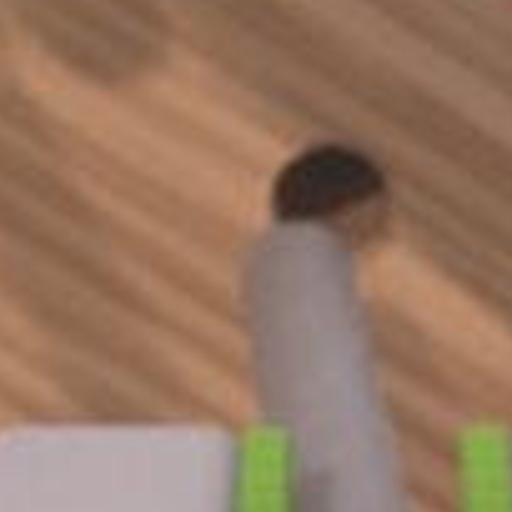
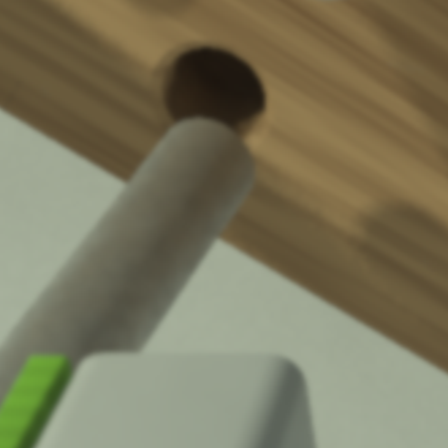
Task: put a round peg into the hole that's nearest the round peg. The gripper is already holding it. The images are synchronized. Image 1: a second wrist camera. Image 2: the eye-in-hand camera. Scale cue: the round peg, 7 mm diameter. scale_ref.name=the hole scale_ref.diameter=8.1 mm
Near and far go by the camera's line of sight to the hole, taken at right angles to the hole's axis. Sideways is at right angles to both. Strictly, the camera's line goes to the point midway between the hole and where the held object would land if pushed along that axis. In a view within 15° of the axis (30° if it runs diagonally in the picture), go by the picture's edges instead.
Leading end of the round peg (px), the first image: [294, 274]
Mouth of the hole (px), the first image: [330, 208]
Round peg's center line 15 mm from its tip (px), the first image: [316, 379]
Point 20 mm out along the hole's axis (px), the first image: [326, 348]
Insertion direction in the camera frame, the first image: [-0.02, -0.52, 0.85]
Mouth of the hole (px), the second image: [212, 100]
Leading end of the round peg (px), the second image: [208, 162]
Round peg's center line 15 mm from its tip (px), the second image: [136, 261]
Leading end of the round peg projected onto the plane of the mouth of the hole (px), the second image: [239, 106]
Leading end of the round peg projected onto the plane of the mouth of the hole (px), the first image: [298, 201]

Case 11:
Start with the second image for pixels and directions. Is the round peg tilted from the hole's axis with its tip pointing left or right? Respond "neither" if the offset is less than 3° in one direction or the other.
Right

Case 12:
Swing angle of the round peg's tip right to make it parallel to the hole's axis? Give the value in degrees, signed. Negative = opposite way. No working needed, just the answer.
-4

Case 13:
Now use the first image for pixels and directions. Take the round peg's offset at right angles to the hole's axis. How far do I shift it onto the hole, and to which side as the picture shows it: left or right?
2.1 mm to the right
